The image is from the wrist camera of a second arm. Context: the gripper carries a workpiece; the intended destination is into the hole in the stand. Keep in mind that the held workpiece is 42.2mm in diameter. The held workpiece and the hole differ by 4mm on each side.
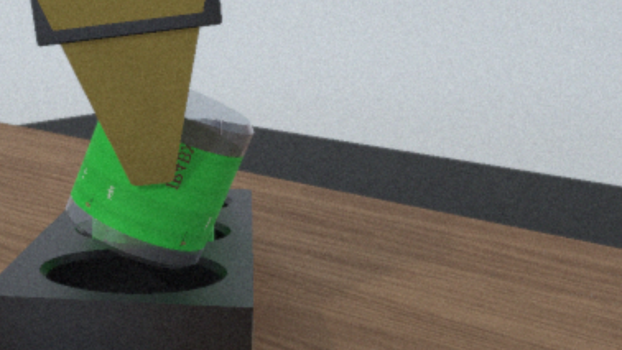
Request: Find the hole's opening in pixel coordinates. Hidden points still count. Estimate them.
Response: [133, 269]

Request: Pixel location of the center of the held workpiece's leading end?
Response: [130, 237]

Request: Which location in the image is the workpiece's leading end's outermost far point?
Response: [132, 220]

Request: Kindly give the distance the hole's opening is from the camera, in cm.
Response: 28.8 cm

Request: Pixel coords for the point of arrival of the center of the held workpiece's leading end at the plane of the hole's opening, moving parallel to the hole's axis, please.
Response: [130, 263]

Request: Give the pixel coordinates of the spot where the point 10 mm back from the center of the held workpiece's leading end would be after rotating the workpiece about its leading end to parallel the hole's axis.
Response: [130, 204]

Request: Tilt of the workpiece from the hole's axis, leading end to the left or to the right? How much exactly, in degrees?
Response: 20.3 degrees left

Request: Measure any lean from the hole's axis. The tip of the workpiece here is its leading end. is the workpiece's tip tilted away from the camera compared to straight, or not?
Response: yes

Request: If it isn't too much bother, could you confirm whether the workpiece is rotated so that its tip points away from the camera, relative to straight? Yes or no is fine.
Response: Yes

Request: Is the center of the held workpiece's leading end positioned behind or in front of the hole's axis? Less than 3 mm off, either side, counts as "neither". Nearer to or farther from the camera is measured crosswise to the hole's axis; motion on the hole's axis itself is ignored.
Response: behind

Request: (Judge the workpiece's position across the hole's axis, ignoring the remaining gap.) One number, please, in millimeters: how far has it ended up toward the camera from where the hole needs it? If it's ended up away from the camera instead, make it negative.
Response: -7.5 mm
